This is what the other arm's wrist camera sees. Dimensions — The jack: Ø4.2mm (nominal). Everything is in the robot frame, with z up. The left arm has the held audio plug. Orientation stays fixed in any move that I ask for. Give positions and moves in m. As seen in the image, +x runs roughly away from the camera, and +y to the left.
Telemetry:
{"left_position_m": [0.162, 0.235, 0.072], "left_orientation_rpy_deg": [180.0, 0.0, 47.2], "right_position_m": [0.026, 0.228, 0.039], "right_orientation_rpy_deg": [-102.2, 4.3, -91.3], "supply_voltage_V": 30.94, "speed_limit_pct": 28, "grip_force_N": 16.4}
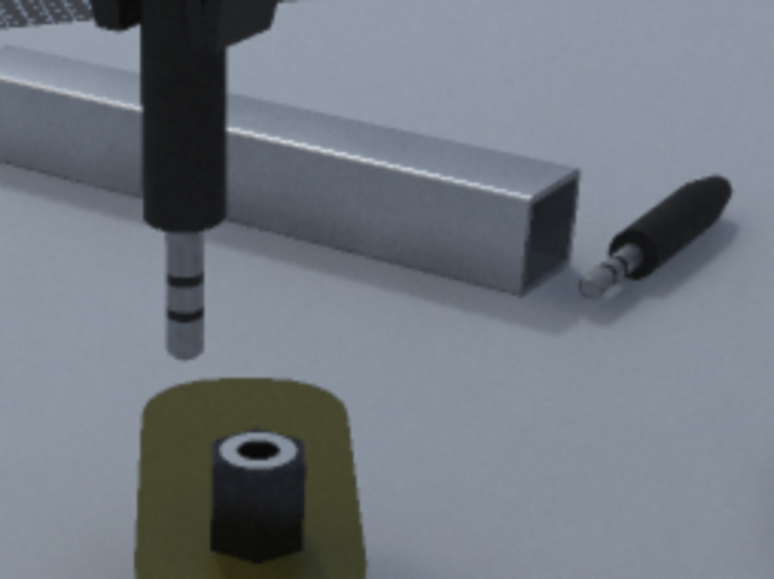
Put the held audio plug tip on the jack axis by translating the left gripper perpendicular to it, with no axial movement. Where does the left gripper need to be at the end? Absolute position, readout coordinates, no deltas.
[0.163, 0.228, 0.072]
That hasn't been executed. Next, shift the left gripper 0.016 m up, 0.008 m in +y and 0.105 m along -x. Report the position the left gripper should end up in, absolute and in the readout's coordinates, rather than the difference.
[0.057, 0.243, 0.088]
